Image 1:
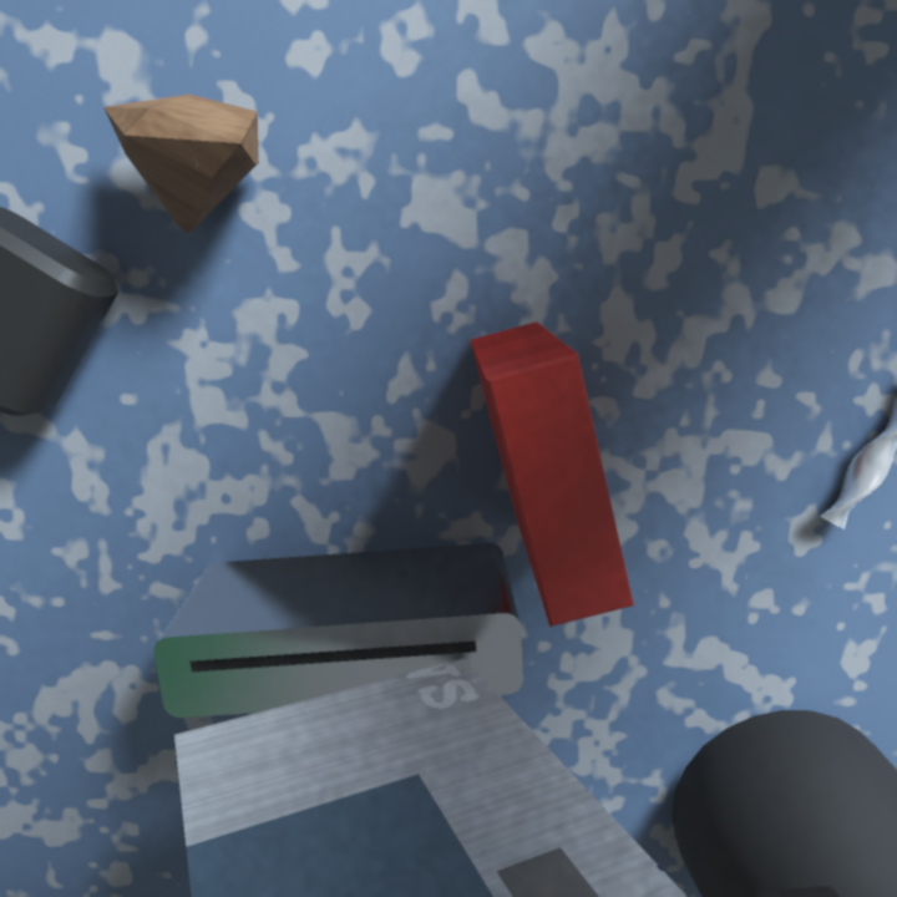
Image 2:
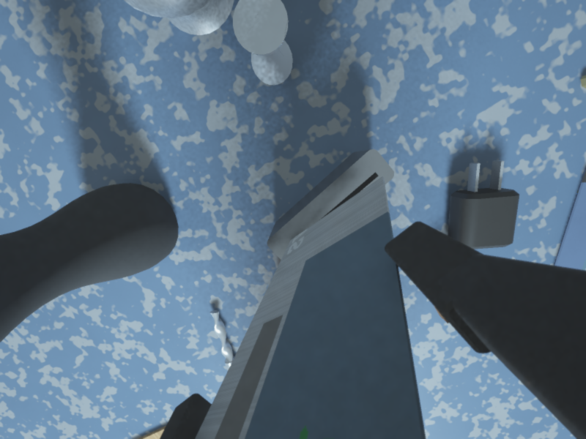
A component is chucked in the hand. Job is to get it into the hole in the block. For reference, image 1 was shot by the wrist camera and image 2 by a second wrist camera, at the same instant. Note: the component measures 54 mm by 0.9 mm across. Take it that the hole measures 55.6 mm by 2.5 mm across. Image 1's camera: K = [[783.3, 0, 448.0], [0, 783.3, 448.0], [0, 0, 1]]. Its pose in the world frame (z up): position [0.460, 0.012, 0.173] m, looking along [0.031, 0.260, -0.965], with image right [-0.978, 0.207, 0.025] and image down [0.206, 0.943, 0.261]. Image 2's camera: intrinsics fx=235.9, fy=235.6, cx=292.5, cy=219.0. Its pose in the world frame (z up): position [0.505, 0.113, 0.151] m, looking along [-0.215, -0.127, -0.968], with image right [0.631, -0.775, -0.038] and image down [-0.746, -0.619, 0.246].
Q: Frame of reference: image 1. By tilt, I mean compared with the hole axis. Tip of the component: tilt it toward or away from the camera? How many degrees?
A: Toward, 9°
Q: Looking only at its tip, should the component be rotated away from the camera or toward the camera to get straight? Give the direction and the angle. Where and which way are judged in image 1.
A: Toward the camera, 9°
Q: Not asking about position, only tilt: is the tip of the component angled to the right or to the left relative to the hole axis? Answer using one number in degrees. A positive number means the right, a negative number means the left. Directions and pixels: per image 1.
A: -19
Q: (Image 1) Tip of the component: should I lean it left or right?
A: Right.
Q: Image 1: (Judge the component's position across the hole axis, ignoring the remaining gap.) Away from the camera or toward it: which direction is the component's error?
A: Away from the camera.
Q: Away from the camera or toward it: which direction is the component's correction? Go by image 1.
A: Toward the camera.
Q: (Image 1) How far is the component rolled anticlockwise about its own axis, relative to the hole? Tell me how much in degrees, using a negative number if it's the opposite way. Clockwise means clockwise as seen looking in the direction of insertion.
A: 0
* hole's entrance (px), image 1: (333, 656)
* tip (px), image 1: (329, 695)
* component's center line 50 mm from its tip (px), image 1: (422, 880)
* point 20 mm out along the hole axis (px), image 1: (319, 717)
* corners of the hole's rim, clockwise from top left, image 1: (189, 661), (475, 640), (476, 652), (191, 672)
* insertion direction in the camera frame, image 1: [-0.02, -0.26, 0.97]
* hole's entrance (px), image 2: (332, 212)
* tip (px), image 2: (331, 212)
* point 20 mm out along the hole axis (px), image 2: (338, 222)
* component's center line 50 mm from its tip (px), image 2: (308, 296)
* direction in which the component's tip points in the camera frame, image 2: [0.26, -0.49, 0.83]
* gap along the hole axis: 9.6 mm
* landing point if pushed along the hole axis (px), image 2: (328, 208)
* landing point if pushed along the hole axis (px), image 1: (335, 667)
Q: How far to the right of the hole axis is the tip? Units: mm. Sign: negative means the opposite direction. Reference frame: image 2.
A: -1.7
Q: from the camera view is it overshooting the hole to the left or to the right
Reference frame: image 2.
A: to the left
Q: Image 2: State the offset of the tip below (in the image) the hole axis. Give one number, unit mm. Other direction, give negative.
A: -1.8
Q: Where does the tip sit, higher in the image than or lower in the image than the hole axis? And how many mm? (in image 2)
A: higher, 1.8 mm
